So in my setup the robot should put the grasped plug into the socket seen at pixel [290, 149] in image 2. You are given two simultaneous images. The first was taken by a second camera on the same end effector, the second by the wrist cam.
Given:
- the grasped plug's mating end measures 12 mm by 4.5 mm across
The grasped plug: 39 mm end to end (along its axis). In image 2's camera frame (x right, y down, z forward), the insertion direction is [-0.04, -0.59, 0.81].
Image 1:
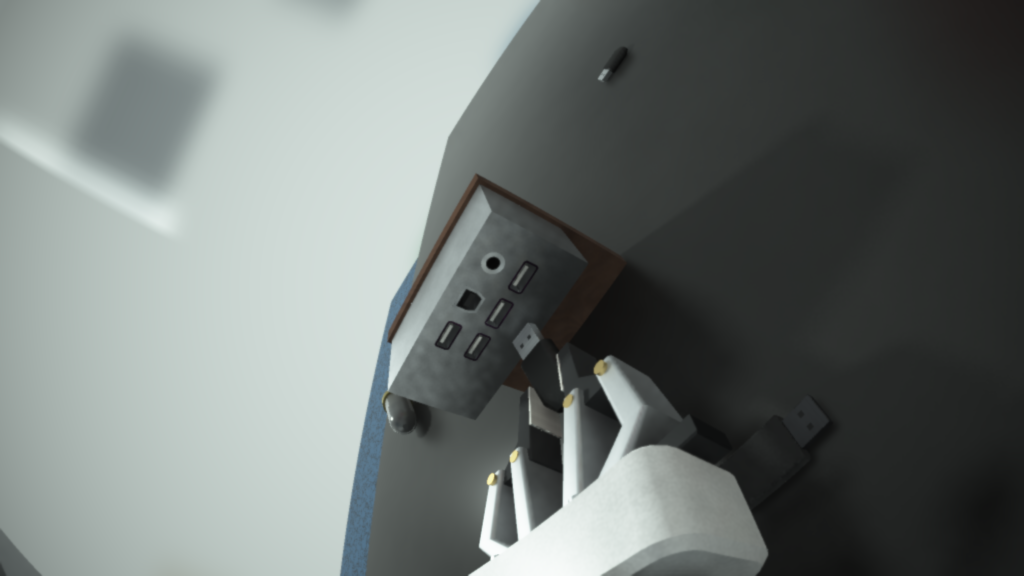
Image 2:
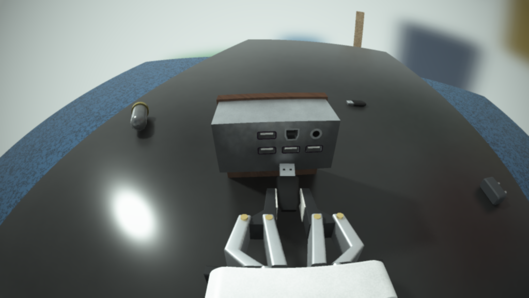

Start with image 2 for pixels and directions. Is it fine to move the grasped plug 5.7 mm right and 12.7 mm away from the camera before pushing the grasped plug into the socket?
No. That move goes the wrong way. Tilt the grasped plug's rear end 7.0° right and 17.8° toward the camera, pivoting on its tip. Shift the grasped plug 5.7 mm right and 12.7 mm toward the camera. Then push it straight in.
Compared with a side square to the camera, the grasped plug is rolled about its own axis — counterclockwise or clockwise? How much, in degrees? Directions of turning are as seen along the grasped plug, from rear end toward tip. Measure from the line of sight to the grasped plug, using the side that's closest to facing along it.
clockwise, 6.6°
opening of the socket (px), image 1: (499, 313)
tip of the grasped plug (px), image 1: (523, 333)
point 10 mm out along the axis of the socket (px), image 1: (503, 327)
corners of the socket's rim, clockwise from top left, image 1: (501, 299), (512, 304), (496, 327), (486, 323)
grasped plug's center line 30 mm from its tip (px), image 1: (556, 385)
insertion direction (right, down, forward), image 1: [-0.18, -0.47, 0.86]
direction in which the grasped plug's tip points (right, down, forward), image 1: [-0.41, -0.61, 0.67]
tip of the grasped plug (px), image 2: (286, 164)
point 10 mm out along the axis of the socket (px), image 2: (292, 157)
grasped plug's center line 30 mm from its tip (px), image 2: (288, 199)
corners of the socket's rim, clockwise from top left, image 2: (282, 147), (299, 146), (298, 152), (282, 152)
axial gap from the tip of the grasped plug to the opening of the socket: 2.0 mm
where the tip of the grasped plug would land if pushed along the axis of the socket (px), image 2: (286, 163)
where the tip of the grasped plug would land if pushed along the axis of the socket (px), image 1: (522, 330)
